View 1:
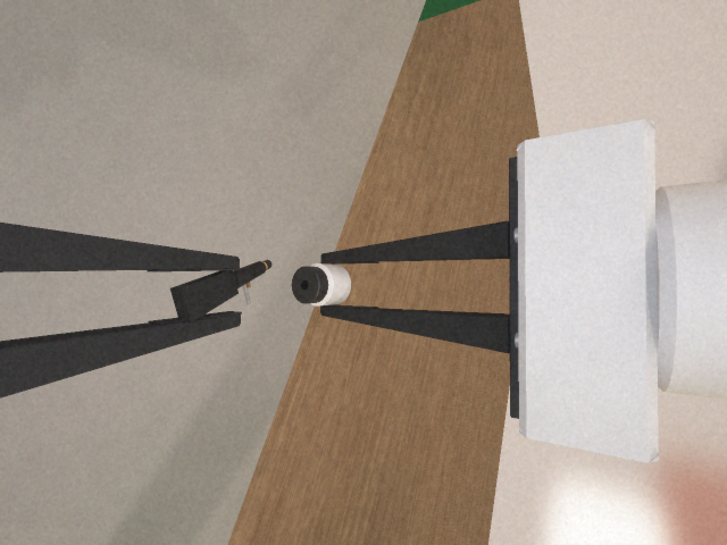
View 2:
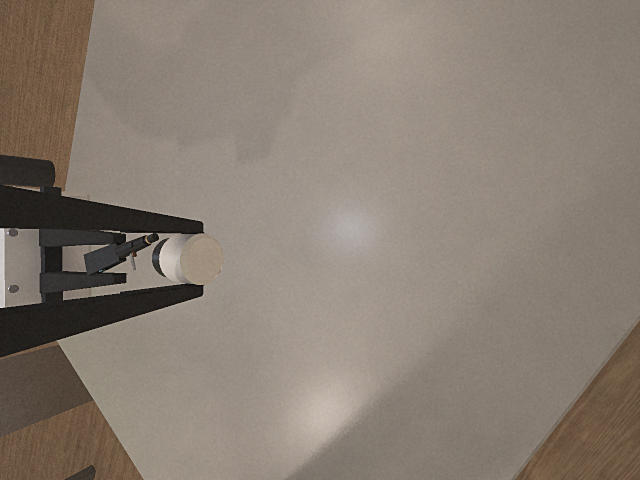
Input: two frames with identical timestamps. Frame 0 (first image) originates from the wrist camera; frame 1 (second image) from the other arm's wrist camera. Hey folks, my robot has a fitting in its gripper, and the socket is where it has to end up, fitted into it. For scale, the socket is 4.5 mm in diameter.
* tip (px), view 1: [268, 263]
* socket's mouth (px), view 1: [304, 285]
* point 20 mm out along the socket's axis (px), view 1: [271, 285]
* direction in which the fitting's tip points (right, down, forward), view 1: [0.34, -0.29, 0.90]
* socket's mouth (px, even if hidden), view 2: [170, 257]
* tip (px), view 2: [155, 236]
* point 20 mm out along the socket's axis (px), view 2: [146, 256]
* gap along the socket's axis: 18.4 mm
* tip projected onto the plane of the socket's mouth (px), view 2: [178, 236]
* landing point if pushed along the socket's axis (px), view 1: [298, 265]
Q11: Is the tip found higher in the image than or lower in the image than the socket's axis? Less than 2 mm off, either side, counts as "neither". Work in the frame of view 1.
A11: higher
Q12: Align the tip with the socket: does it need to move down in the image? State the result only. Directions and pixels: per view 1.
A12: yes
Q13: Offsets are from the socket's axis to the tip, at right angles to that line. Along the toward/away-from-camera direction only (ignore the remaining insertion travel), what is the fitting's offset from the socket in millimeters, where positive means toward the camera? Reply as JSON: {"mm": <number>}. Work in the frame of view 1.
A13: {"mm": -3.8}
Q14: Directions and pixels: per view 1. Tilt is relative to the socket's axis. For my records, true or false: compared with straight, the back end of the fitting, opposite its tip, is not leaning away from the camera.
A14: True
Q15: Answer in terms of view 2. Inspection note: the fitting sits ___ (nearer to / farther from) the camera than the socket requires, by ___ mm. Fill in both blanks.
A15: Farther from, 3.3 mm
